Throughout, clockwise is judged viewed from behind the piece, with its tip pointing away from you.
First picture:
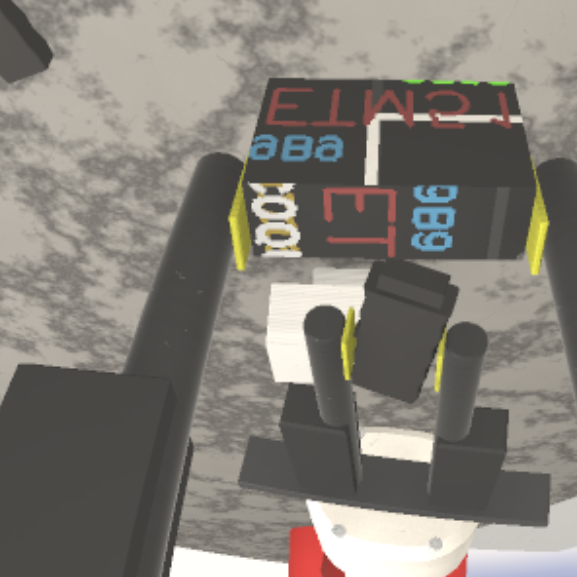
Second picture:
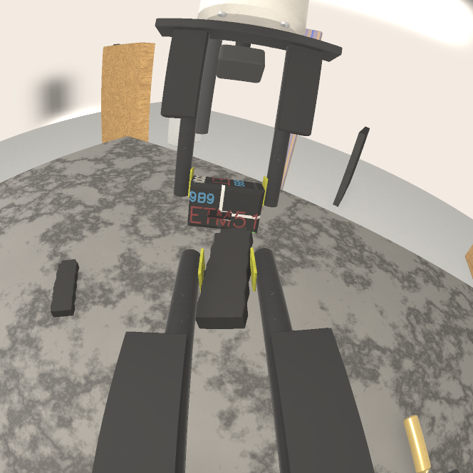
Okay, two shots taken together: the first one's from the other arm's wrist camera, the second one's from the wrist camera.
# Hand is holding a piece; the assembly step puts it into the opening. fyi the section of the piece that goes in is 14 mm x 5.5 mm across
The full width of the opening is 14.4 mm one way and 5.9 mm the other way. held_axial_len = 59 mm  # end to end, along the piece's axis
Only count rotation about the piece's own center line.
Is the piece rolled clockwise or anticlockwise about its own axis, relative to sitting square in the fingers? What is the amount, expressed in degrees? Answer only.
10° anticlockwise
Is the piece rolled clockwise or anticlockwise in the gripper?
anticlockwise
